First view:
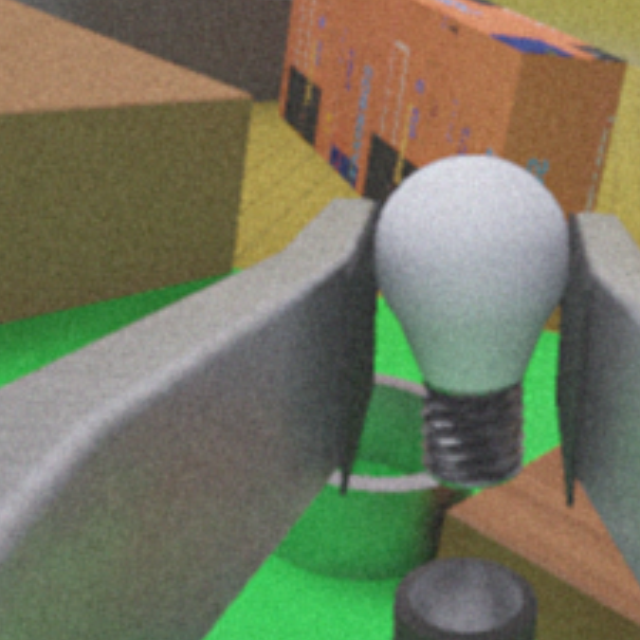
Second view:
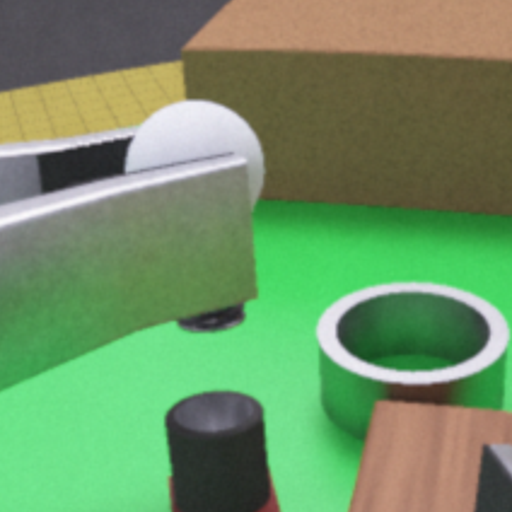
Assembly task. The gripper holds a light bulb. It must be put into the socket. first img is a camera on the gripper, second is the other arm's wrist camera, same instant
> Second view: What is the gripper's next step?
Swing the light bulb's rear end 4° towards the camera, pivoting on its leading end. Shift the light bulb 1.2 mm left. Then guide it straight in.
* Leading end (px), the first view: (474, 466)
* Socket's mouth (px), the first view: (466, 596)
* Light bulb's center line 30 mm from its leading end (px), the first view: (472, 214)
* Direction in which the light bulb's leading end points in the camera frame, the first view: [0.00, 0.97, 0.26]
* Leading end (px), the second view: (211, 321)
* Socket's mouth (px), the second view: (213, 412)
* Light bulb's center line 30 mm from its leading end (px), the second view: (191, 141)
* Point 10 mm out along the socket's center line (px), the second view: (207, 358)
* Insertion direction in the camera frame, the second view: [0.08, 0.87, 0.49]
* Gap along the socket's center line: 16.4 mm
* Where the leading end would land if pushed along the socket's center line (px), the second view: (220, 410)
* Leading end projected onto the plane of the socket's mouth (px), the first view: (466, 590)
